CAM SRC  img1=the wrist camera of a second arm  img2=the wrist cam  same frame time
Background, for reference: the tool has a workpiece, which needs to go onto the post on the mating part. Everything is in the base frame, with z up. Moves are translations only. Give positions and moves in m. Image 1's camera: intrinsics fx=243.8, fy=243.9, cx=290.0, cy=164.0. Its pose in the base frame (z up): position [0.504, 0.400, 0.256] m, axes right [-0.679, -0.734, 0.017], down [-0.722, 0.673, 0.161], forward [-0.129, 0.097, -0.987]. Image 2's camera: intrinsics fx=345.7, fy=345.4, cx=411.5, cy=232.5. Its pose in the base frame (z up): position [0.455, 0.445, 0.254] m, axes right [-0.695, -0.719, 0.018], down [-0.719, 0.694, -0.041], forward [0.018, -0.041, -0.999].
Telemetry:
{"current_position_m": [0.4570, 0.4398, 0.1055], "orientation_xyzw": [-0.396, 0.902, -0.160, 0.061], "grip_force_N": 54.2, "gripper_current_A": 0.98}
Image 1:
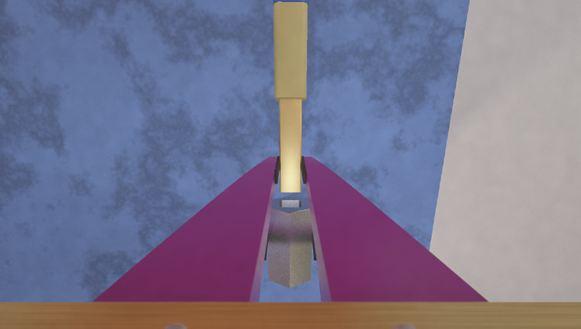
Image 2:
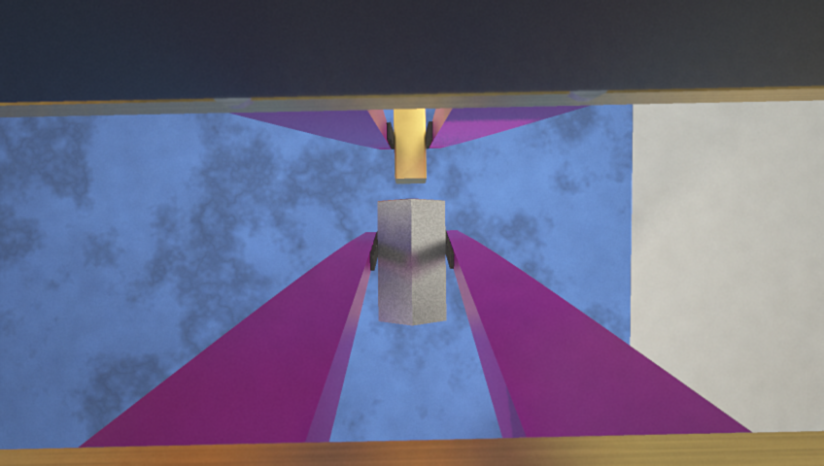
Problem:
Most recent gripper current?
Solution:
0.98 A
